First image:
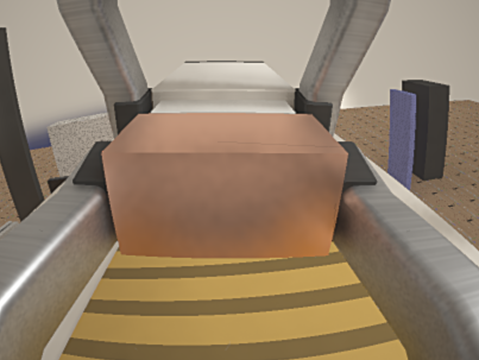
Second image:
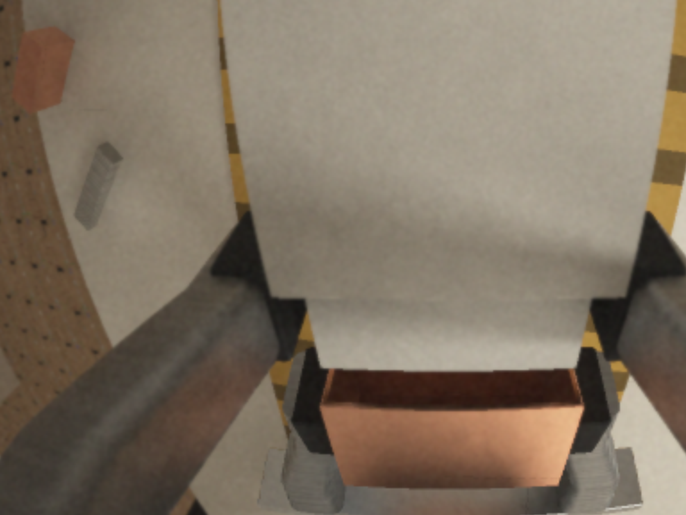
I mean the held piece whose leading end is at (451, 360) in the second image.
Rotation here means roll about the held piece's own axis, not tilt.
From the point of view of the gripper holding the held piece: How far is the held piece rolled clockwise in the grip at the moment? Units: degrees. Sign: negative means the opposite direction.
0
